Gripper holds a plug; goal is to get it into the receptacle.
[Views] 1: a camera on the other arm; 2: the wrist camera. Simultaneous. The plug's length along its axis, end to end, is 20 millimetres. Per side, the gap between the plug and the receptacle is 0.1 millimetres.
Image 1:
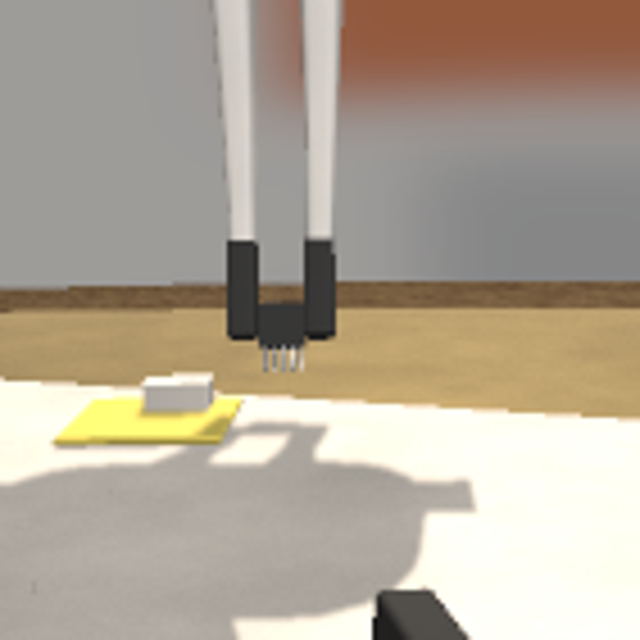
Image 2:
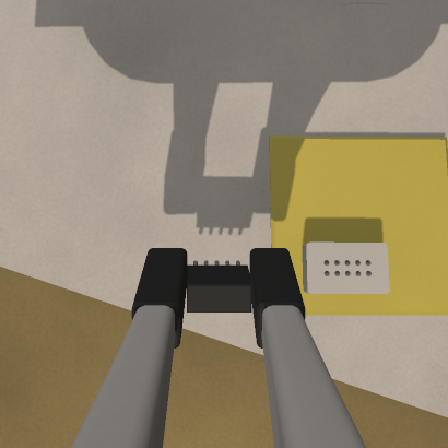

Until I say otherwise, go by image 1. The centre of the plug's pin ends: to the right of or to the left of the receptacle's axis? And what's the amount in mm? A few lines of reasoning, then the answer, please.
Tip at (283, 370), receptacle at (177, 380)
Gap along the axis ≈ 2.1 mm
Pushed straight in, it lands at (283, 377)
Its miss has a component of 106.0 px right
Scale that way ≈ 3.36 px/mm
Offset = 106.0 / 3.36 = 31.5 mm
Final answer: 31.5 mm right
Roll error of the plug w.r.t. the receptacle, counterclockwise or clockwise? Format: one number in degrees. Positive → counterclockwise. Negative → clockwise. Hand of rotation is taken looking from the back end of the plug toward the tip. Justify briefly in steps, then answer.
Across its tip, its midline runs from (264, 371) to (302, 370)
Matched to the receptacle, that would run from (264, 371) to (302, 370)
So it's rolled about 0°
Final answer: 0
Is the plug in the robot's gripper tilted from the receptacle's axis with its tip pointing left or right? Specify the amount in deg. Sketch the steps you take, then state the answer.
Tip at (283, 370)
20 mm back along its center line: (281, 303)
If it were straight, that would be at (280, 303)
The difference has a component of 2.2 px right
At about 3.39 px/mm, that's 2.2 / 3.39 = 0.6 mm
Its back end leans asin(0.6 / 20) = 2° that way, so its tip points left
Final answer: 2 degrees left
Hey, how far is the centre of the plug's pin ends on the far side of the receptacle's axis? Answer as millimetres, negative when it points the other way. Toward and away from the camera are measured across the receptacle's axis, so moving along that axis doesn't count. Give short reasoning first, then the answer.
Tip at (283, 370), receptacle at (177, 380)
Gap along the axis ≈ 2.1 mm
Pushed straight in, it lands at (283, 377)
Its miss has a component of 3.6 px to the near side
Scale that way ≈ 0.75 px/mm
Offset = 3.6 / 0.75 = 4.8 mm
Final answer: -4.8
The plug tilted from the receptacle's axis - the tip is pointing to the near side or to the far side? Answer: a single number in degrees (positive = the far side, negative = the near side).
-19
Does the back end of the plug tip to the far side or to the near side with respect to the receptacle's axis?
Far side
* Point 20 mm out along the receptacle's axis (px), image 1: (173, 314)
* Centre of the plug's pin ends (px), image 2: (216, 267)
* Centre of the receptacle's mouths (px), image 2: (347, 268)
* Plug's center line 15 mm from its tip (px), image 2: (218, 290)
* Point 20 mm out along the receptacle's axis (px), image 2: (366, 267)
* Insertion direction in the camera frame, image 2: [-0.01, 0.22, 0.98]
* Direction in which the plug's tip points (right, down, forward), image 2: [-0.03, -0.11, 0.99]
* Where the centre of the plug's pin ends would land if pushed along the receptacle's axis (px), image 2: (216, 267)
